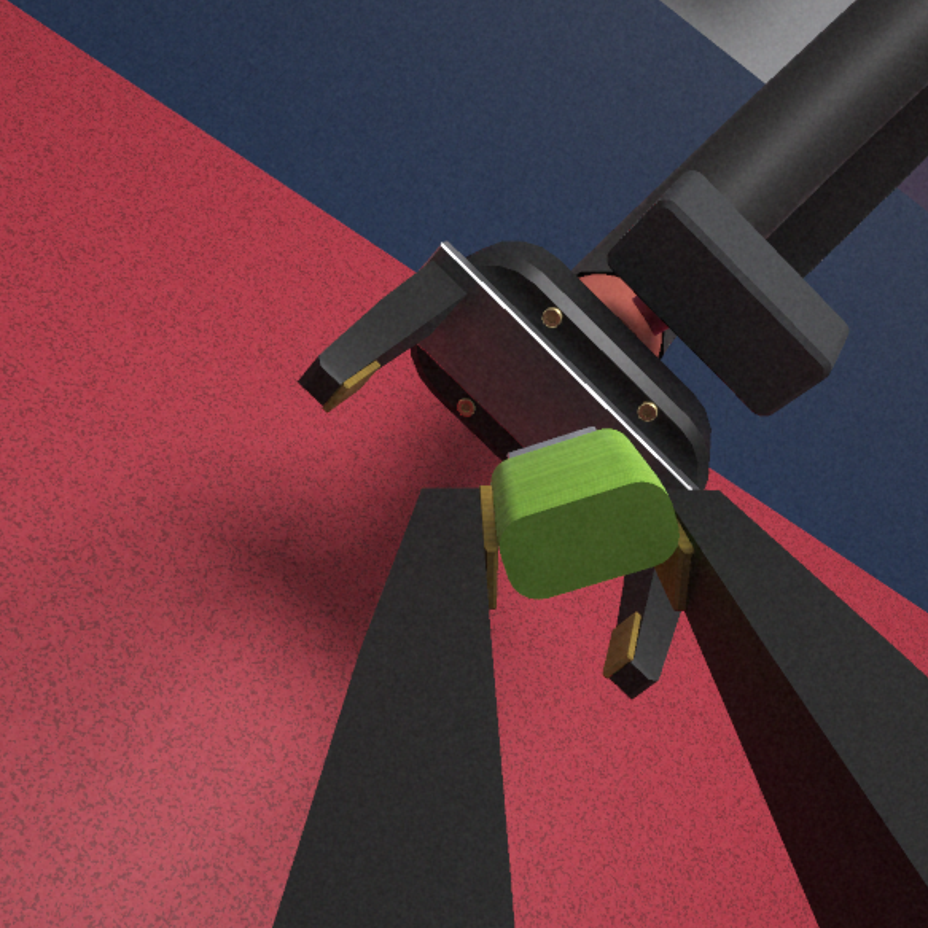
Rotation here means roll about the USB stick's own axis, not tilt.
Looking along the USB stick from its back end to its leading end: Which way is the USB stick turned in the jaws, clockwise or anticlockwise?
Anticlockwise
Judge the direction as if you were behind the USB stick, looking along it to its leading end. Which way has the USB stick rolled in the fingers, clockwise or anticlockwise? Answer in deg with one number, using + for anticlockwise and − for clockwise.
+19
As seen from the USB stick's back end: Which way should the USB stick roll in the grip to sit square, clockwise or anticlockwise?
Clockwise
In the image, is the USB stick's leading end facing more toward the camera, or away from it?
Away
